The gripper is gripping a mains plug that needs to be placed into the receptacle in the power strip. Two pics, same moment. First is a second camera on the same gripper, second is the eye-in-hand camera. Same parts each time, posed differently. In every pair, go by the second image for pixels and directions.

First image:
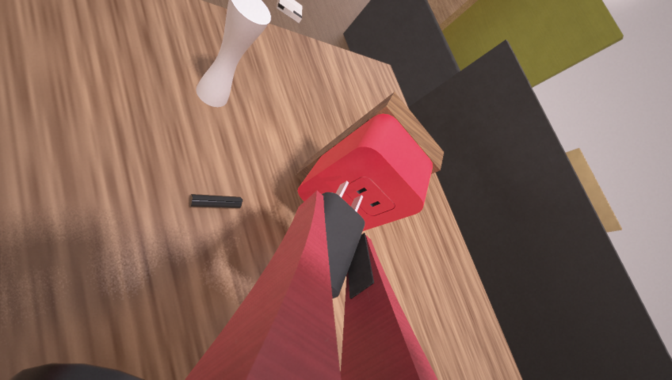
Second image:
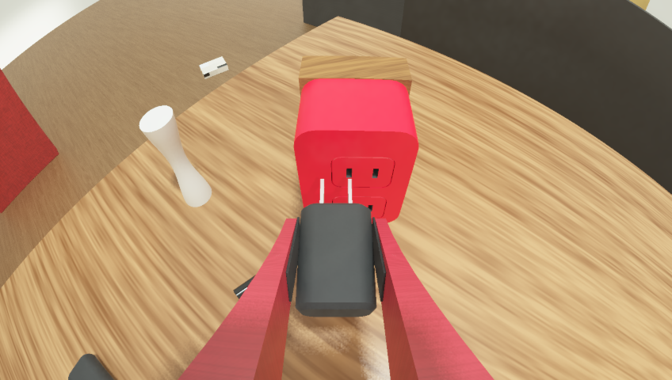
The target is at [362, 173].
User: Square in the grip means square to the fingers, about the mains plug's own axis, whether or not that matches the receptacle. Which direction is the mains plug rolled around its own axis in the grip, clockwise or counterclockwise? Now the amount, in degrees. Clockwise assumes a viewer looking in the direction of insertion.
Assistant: 0°

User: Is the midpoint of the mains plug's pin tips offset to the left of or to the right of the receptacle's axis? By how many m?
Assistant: Left, 0.0126 m

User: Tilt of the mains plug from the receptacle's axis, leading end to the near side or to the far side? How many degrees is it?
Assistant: Far side, 1°

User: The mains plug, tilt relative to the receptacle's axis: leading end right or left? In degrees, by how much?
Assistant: Left, 1°

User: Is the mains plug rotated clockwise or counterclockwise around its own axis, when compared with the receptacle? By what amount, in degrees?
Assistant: 0°

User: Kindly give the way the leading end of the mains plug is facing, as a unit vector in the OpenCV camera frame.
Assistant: [0.00, -0.81, 0.59]

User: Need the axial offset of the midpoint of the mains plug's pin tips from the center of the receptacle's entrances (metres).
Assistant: 0.0057 m

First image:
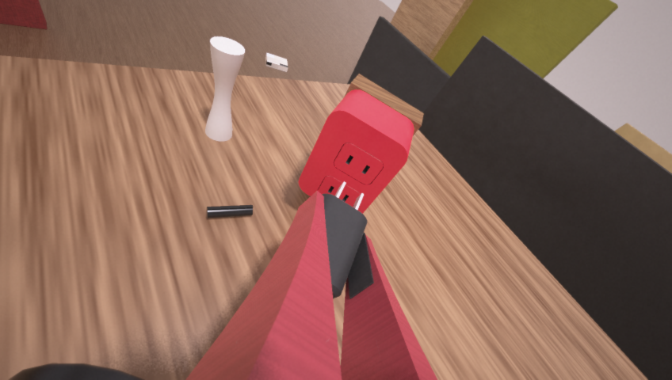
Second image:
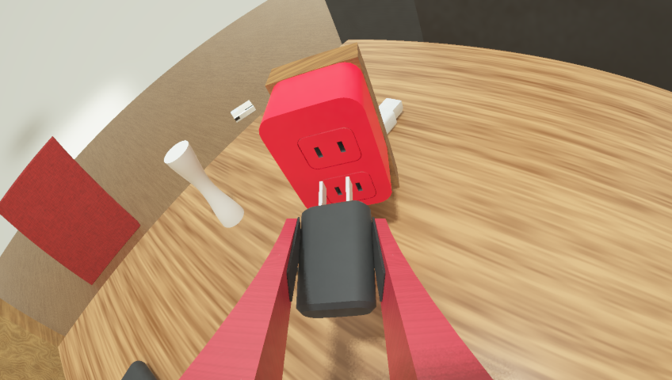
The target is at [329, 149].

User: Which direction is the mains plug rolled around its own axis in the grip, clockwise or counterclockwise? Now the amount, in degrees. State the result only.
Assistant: Counterclockwise, 16°

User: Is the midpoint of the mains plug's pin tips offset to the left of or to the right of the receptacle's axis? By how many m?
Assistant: Right, 0.0040 m

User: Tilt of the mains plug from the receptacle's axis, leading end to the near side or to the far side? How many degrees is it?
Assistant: Near side, 5°

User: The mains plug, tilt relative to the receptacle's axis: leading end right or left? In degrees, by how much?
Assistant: Left, 2°

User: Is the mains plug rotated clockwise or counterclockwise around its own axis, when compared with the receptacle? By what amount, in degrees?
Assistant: Clockwise, 3°

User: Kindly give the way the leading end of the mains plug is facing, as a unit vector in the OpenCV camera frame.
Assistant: [0.00, -0.81, 0.59]

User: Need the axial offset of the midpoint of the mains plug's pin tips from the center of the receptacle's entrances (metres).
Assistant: 0.0228 m
